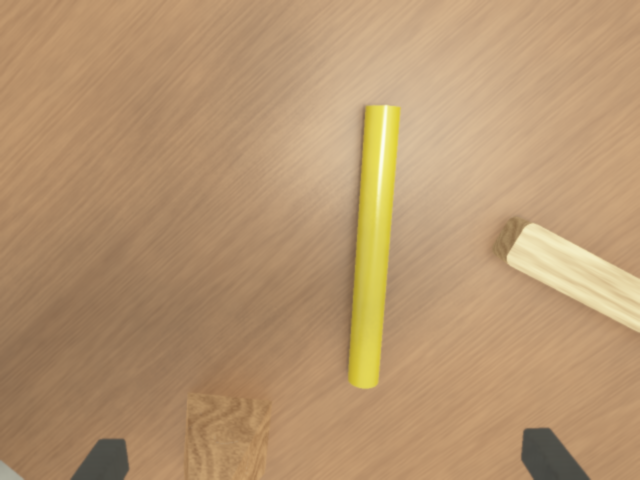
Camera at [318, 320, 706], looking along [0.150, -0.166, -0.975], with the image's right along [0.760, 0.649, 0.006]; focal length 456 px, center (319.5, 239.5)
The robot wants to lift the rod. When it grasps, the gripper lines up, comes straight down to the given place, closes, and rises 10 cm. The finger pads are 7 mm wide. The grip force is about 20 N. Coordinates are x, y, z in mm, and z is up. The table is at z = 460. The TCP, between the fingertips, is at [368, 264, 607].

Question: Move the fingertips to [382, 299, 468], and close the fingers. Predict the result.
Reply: It's held firmly, and lifts cleanly.
